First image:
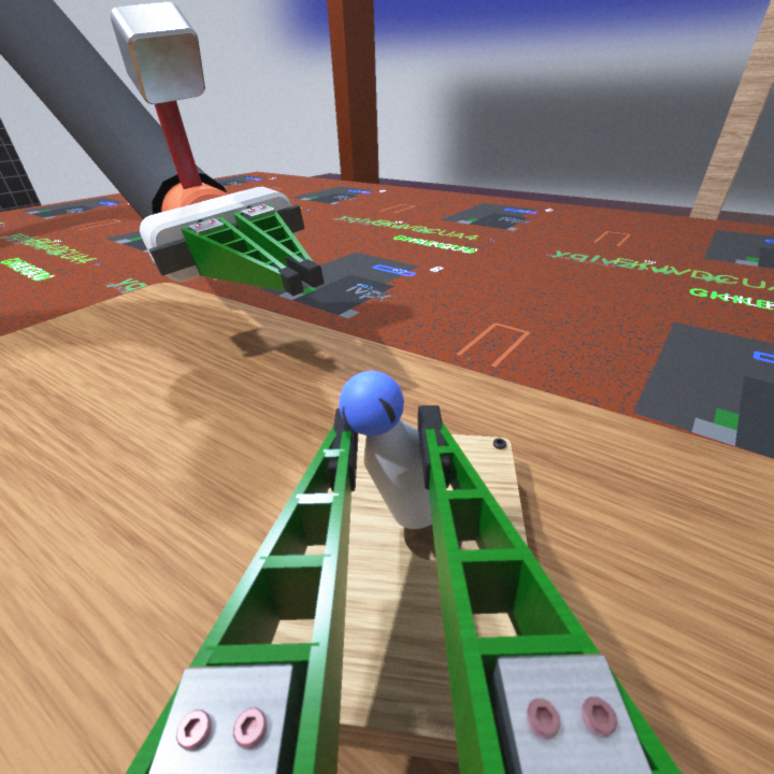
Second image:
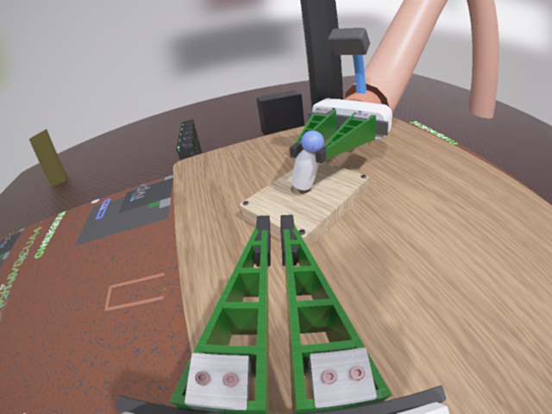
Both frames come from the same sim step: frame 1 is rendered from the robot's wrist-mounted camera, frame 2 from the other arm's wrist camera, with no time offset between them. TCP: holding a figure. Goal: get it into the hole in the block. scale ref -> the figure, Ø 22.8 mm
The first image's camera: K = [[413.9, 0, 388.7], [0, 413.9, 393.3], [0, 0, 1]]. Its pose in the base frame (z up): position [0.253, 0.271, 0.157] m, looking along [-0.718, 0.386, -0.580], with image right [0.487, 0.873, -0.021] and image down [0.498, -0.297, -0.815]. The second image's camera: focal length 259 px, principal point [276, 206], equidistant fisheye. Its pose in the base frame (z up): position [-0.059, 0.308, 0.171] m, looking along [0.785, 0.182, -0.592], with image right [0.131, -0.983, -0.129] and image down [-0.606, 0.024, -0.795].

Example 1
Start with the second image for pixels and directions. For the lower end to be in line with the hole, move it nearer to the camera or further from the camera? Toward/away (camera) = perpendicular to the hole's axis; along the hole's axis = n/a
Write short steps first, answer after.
The second image: lower end at [301, 182], hole at [301, 188]
The first image: lower end at [420, 503], hole at [433, 533]
Let g be the gap along the axis, d the offset away from the second image's camera, and s the offset to the right in the second image
s ≈ 1.1 mm
In the second image it looks 5.7 mm out along the axis: 0.84 g + 0.54 d = 5.7
In the first image it looks 10.3 mm out along the axis: 0.59 g - 0.59 d - 0.55 s = 10.3
Solving: g = 11.4 mm, d = -7.1 mm
Answer: further
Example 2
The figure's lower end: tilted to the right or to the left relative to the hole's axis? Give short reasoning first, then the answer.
Lower end at [301, 182]
50 mm back along its center line: [312, 142]
If it were straight, that would be at [297, 137]
The difference has a component of 14.2 px to the right
At about 1.09 px/mm, that's 14.2 / 1.09 = 13.0 mm
Its rear end leans asin(13.0 / 50) = 15° that way, so its lower end points to the left
Answer: left
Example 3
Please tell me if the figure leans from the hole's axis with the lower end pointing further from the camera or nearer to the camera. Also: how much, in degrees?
11° further
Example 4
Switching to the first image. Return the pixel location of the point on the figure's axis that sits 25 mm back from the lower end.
[398, 459]
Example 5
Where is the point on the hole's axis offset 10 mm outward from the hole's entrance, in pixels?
[434, 517]
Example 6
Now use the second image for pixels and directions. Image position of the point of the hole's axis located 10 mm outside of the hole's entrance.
[300, 180]
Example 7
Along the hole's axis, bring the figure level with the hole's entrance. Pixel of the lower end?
[302, 191]
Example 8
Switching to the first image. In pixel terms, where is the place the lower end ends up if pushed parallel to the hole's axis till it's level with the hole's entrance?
[419, 522]
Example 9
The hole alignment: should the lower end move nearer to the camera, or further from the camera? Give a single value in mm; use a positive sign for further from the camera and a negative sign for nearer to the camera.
-4.6
